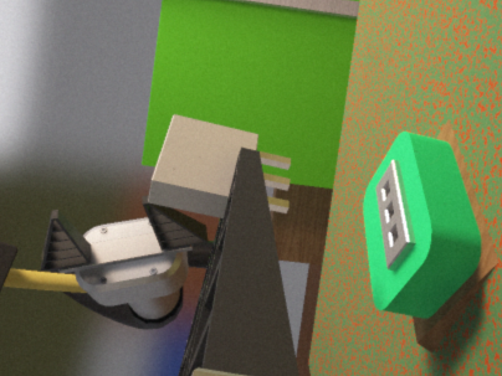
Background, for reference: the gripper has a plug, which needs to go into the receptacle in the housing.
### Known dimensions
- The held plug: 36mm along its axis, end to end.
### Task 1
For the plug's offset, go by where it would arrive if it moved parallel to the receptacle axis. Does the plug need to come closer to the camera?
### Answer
Yes.
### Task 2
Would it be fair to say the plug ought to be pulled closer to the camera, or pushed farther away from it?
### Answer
pulled
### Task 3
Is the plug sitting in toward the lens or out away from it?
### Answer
out
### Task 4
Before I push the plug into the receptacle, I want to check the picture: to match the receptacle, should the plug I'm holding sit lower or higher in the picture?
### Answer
lower
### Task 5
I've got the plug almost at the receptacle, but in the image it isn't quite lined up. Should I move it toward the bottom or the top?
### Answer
bottom
